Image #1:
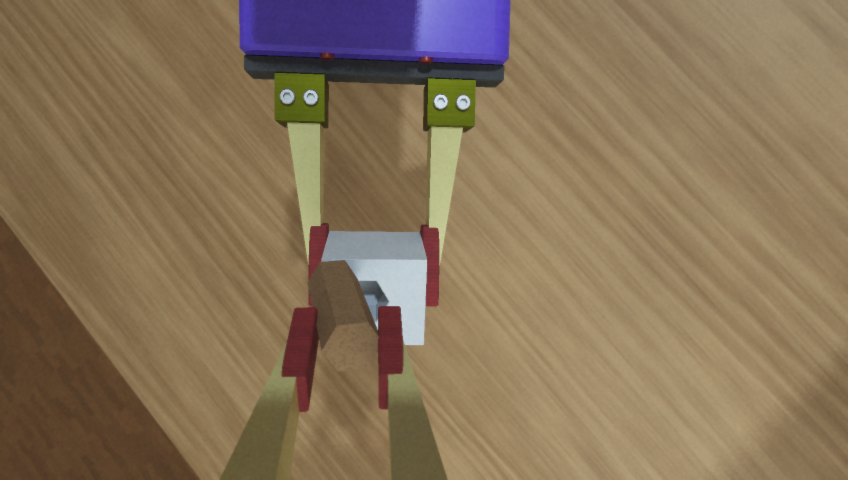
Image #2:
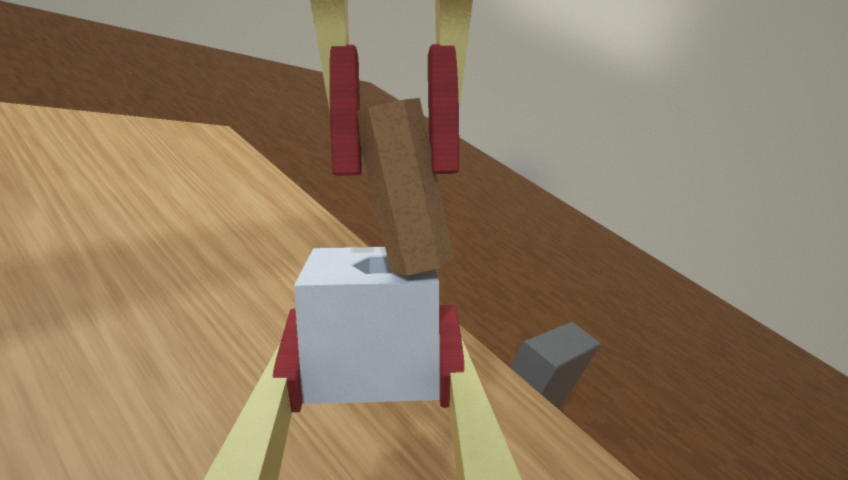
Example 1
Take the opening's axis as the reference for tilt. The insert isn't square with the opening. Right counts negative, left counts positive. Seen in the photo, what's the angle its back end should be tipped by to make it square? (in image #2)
-12°

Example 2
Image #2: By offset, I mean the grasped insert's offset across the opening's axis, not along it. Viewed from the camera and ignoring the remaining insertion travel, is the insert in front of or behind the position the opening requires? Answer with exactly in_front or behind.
in_front

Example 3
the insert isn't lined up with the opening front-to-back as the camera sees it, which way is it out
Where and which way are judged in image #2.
forward, toward the camera

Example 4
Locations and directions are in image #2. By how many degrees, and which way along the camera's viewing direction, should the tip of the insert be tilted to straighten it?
5° away from the camera

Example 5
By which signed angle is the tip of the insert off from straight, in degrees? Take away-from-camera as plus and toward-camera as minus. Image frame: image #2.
-5°

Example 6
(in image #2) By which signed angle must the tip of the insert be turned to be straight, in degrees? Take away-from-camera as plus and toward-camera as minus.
+5°

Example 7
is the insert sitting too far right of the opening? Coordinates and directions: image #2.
yes

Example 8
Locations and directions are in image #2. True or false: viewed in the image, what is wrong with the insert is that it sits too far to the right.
True

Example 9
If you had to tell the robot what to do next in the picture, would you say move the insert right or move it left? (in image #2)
I'd say move it left.
